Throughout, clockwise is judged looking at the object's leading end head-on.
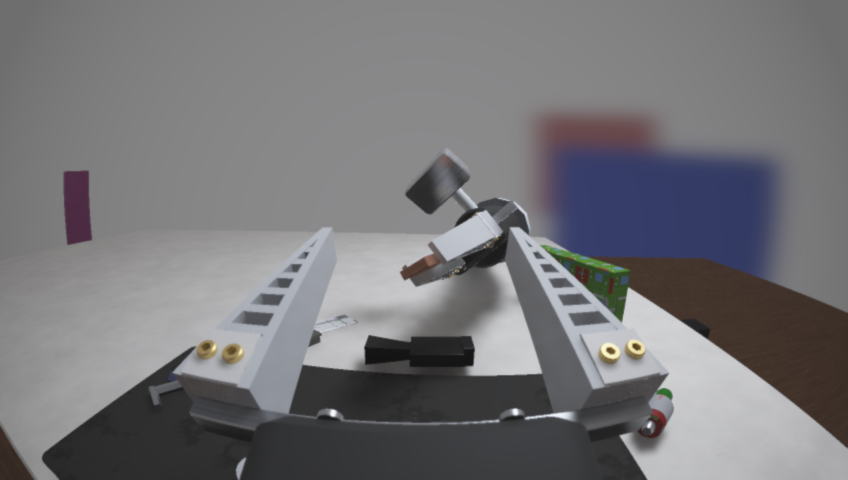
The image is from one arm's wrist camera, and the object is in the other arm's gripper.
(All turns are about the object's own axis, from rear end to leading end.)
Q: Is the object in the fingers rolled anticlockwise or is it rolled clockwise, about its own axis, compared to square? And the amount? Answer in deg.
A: 9° clockwise
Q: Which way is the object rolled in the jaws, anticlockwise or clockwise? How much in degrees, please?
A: 9° clockwise
